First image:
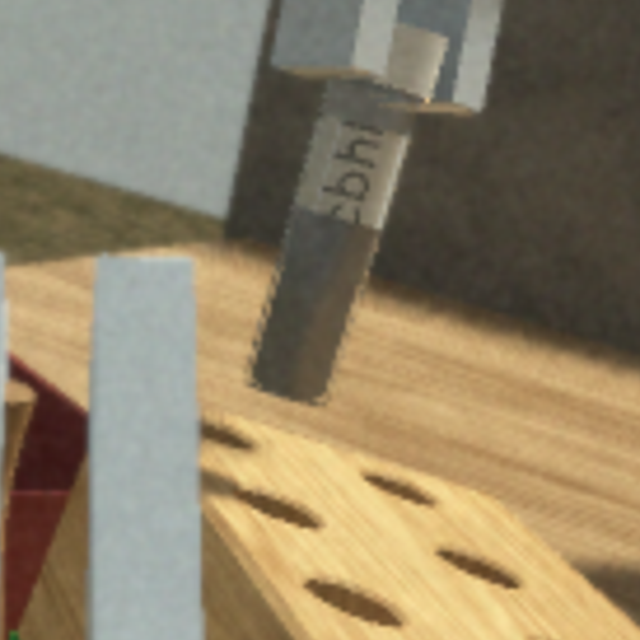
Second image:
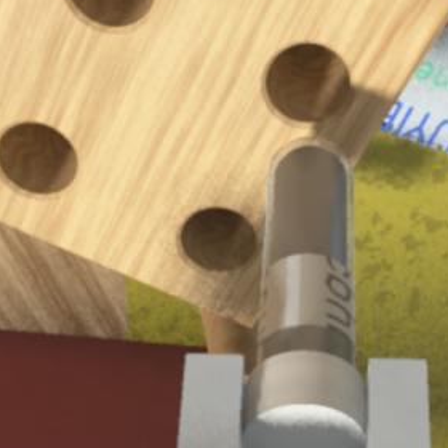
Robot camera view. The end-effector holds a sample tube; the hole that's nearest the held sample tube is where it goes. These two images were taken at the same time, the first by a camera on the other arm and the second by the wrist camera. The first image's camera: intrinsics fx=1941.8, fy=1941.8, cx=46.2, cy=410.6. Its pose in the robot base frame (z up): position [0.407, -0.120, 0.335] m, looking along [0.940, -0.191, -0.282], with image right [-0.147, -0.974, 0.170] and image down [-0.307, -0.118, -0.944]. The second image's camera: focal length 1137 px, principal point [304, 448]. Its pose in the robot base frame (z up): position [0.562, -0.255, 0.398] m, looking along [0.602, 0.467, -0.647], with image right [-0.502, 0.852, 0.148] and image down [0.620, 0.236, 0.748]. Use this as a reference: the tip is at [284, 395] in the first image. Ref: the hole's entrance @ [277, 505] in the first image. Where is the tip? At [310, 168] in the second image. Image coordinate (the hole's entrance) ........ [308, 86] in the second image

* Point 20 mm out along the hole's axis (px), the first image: [339, 356]
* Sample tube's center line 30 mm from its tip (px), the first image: [355, 157]
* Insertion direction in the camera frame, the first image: [-0.34, 0.91, 0.24]
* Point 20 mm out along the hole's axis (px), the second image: [306, 162]
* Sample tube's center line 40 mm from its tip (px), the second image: [305, 401]
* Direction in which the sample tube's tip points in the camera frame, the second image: [0.02, -0.78, 0.62]
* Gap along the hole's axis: 12.6 mm
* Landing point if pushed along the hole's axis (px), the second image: [311, 121]
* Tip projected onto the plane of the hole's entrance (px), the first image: [246, 487]
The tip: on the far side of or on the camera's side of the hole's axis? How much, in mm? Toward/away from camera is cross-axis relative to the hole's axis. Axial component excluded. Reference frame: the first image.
Far side, 2.8 mm
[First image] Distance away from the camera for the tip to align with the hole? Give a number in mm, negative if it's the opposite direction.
-2.8
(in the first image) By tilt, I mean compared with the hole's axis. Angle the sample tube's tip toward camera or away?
away
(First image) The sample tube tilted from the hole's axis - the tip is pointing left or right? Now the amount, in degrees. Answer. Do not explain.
Right, 6°
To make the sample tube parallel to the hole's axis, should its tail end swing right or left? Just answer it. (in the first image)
Right
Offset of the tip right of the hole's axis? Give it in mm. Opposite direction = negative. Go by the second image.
0.6
